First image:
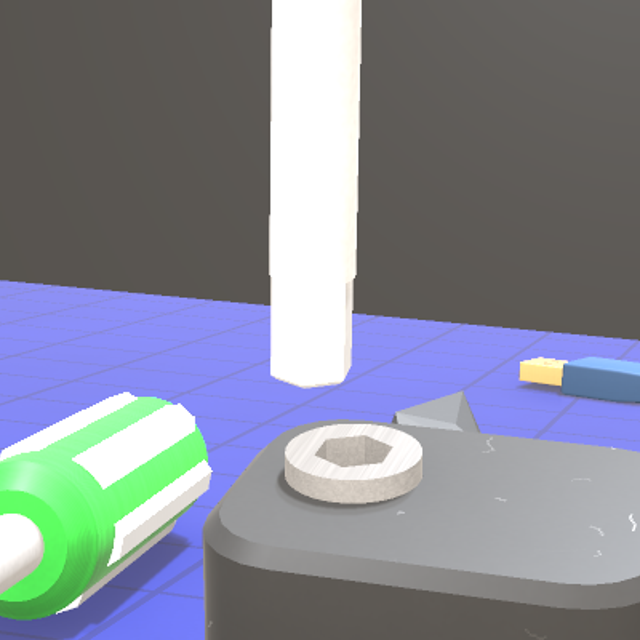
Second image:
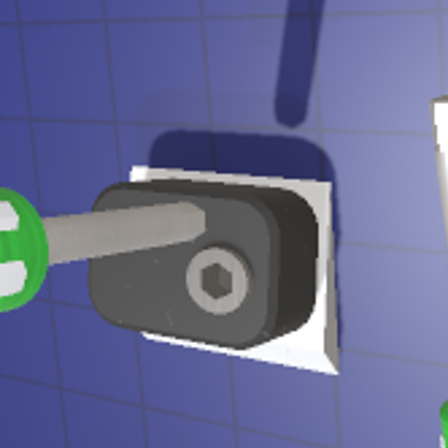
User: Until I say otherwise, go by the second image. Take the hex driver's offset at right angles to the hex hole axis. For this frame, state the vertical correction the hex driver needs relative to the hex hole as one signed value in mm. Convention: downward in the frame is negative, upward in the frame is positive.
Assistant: -13.3 mm
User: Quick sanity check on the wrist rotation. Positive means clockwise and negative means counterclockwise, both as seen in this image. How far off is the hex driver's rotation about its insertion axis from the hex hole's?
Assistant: -6.0°
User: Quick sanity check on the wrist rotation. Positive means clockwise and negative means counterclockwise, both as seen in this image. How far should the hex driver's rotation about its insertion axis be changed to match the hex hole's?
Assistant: 6.0°
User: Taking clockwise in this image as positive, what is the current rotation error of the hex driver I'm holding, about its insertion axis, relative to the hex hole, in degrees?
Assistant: -6.0°
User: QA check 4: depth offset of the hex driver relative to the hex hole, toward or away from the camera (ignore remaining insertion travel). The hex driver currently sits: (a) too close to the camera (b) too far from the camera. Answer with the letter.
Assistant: a
